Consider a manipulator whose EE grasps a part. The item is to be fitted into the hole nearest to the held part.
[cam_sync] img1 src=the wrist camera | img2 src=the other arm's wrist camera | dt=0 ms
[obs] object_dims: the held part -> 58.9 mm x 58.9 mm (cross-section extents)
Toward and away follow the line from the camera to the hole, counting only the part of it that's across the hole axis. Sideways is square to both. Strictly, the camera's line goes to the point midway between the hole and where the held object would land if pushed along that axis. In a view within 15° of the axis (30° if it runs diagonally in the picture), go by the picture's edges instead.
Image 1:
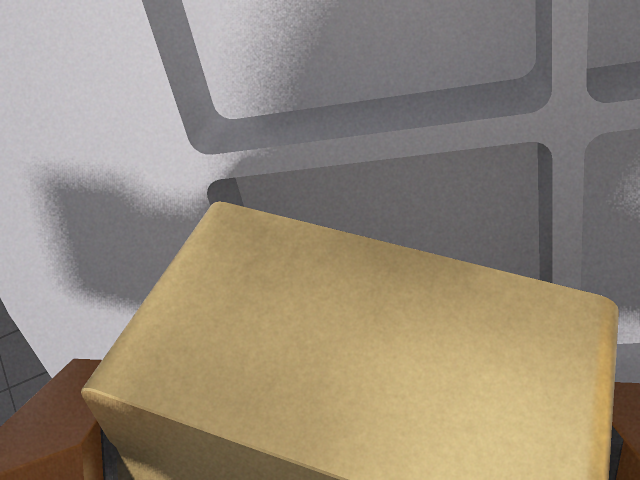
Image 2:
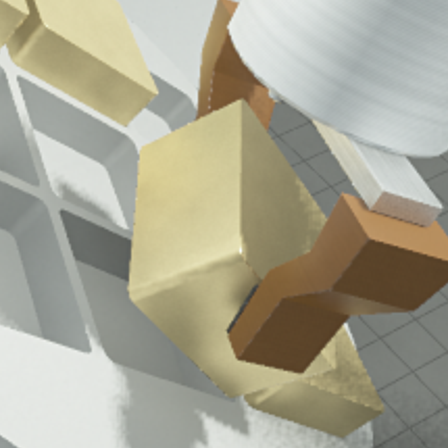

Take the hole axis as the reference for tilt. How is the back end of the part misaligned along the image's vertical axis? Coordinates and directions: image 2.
Tilted down

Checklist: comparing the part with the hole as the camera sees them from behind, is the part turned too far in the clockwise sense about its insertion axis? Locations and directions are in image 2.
Yes
